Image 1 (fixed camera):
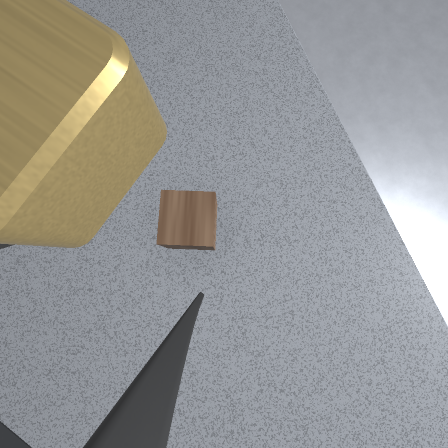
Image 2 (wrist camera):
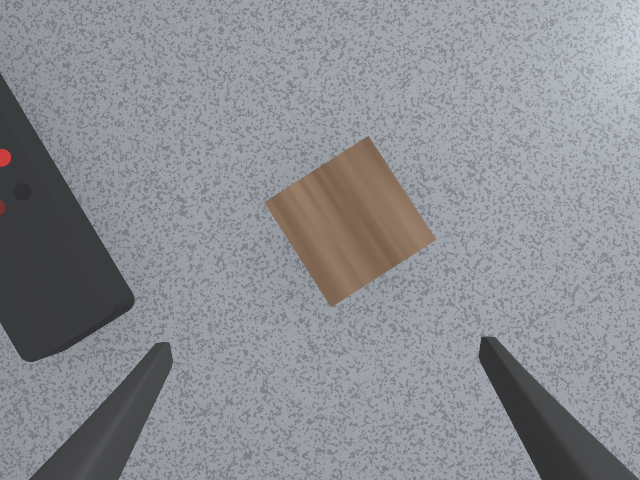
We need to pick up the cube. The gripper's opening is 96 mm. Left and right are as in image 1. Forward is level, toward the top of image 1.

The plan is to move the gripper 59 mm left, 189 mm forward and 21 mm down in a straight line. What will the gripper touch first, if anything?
The cube
